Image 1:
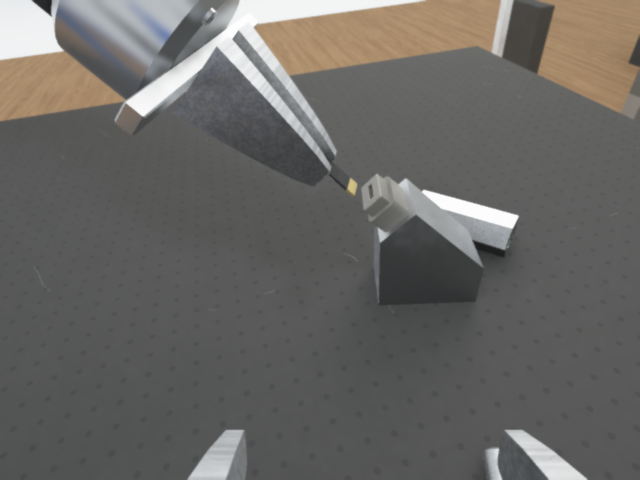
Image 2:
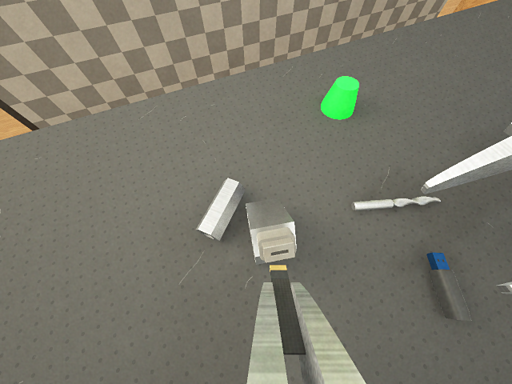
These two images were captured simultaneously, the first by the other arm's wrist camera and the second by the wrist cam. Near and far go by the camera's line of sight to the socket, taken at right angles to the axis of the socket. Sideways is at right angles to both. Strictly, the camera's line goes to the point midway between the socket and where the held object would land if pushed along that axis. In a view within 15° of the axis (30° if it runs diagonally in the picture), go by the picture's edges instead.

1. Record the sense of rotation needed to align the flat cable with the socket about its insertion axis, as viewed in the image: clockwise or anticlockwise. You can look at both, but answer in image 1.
anticlockwise
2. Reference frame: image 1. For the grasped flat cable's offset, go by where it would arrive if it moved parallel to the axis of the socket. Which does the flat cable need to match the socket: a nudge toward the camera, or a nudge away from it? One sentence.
It needs a nudge toward the camera.
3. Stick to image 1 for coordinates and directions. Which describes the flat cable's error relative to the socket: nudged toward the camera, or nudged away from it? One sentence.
It's nudged away from the camera.
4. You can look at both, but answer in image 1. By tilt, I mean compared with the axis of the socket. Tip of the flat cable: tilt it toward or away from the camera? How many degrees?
Away, 6°
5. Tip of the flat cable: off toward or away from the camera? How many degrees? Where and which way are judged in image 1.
Toward, 6°
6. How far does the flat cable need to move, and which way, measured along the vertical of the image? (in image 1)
3.4 mm toward the top
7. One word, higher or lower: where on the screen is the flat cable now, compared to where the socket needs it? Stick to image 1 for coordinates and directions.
lower
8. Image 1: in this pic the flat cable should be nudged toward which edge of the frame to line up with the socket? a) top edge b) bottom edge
a
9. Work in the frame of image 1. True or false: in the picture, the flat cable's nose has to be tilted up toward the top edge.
True
